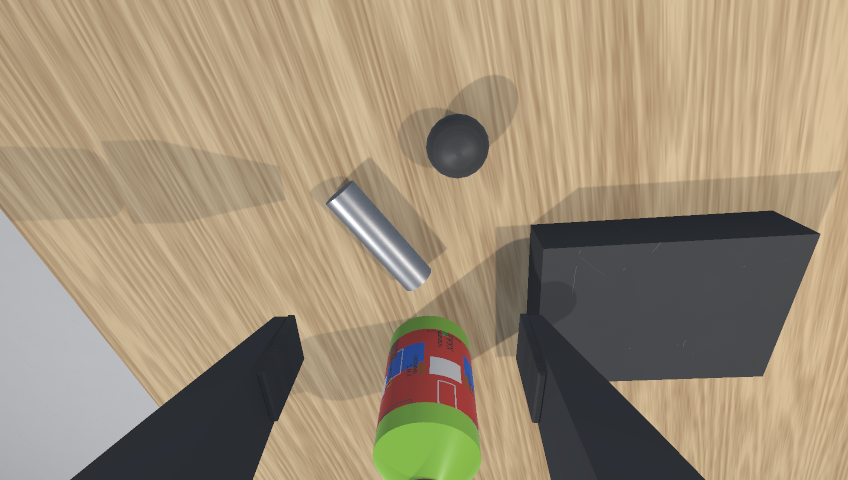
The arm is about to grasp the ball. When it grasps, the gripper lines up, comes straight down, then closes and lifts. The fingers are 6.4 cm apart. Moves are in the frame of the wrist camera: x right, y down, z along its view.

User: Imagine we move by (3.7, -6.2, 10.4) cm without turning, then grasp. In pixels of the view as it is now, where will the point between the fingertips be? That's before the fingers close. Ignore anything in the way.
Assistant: (481, 180)

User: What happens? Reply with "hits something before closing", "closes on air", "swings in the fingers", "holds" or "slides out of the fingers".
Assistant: slides out of the fingers

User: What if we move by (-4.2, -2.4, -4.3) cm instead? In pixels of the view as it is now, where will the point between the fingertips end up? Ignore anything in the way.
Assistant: (170, 262)
